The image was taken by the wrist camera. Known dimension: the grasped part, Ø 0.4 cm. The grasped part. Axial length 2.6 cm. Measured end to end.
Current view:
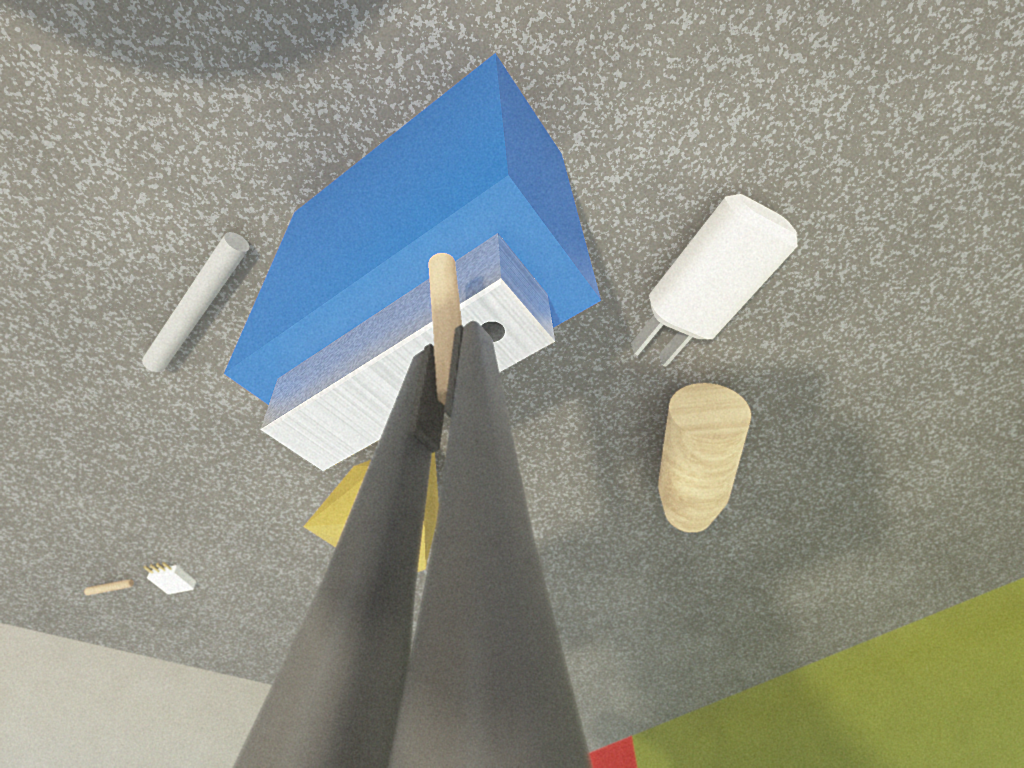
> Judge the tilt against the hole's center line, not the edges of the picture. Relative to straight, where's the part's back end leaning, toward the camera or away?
It's leaning away from the camera.
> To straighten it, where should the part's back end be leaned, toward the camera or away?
It should be leaned toward the camera.
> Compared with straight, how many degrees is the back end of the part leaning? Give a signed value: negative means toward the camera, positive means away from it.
+7°
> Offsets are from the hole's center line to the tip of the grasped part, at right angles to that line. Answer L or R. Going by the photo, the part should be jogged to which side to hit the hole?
R
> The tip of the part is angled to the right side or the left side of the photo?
It is angled to the left side.
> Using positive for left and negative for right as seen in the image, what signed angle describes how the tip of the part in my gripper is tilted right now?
5°
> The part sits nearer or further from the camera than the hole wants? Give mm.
Nearer, 18.4 mm.
